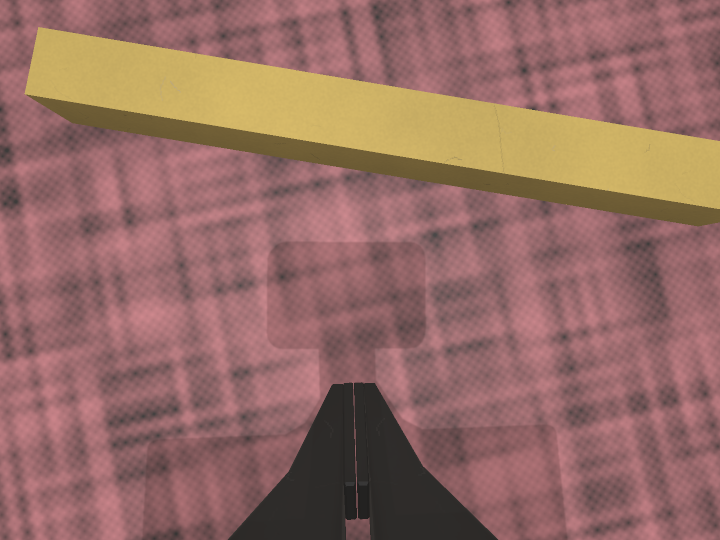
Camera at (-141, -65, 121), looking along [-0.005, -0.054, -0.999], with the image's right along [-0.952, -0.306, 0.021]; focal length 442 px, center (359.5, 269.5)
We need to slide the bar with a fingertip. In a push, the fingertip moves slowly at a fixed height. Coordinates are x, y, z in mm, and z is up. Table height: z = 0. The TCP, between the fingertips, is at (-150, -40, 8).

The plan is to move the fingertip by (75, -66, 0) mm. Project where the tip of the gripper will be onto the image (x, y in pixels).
(157, 64)

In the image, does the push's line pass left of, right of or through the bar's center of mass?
Left of it

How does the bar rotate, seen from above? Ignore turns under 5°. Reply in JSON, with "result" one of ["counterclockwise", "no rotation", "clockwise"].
{"result": "clockwise"}
